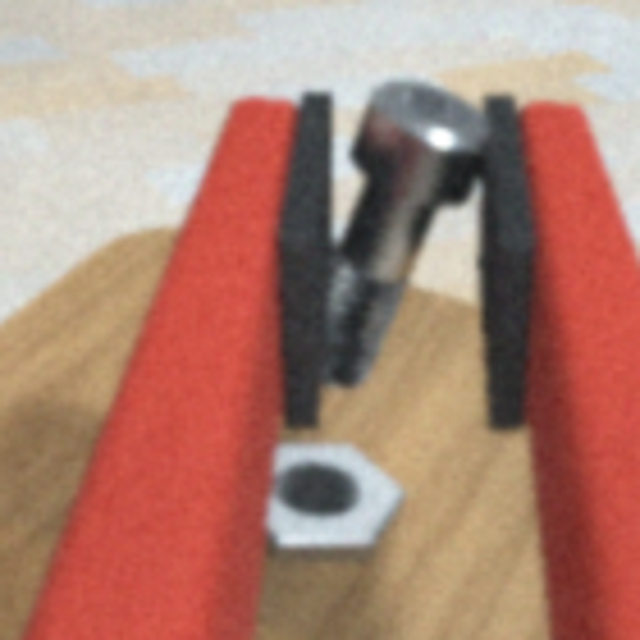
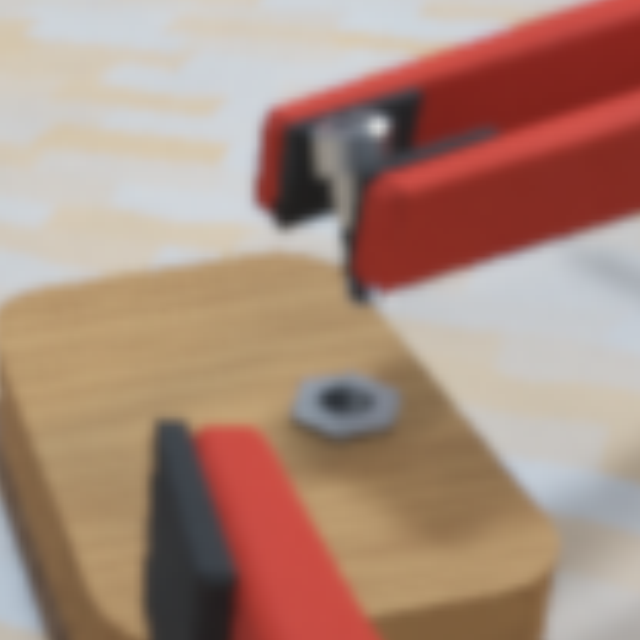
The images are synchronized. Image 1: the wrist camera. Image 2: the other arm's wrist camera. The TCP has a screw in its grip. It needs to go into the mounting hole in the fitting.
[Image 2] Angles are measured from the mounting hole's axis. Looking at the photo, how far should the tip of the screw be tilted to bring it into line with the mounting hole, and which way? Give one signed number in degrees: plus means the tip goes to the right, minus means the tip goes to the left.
-9°
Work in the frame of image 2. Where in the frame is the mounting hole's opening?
(345, 400)
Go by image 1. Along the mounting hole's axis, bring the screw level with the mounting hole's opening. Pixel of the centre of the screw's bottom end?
(315, 512)
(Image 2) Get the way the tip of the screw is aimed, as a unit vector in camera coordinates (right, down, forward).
[0.19, 0.91, 0.36]
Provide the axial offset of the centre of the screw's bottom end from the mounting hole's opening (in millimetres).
14 mm
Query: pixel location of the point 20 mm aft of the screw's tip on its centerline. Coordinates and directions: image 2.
(352, 144)
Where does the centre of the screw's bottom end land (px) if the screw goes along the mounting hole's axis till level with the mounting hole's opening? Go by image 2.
(363, 392)
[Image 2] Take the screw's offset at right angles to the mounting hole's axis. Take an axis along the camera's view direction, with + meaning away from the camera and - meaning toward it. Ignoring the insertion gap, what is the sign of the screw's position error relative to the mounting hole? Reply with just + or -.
+
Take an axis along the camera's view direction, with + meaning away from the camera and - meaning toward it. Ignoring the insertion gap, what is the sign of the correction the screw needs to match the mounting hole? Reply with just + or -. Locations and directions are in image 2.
-
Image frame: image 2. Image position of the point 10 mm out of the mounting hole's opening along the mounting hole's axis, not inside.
(349, 333)
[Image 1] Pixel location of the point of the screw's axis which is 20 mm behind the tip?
(423, 140)
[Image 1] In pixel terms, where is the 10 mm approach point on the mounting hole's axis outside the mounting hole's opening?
(328, 389)
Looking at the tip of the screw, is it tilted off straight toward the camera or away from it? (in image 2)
Toward
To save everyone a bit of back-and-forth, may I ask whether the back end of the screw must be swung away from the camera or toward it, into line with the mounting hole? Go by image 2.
Toward
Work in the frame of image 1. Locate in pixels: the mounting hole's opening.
(317, 489)
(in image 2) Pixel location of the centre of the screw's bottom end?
(369, 298)
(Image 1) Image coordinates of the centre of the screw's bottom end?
(330, 367)
